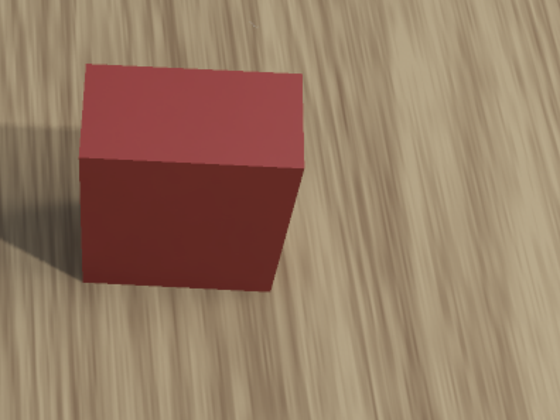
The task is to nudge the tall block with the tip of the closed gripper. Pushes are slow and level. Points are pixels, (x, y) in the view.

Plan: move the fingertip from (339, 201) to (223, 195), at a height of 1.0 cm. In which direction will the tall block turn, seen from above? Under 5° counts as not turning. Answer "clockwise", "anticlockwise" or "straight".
anticlockwise
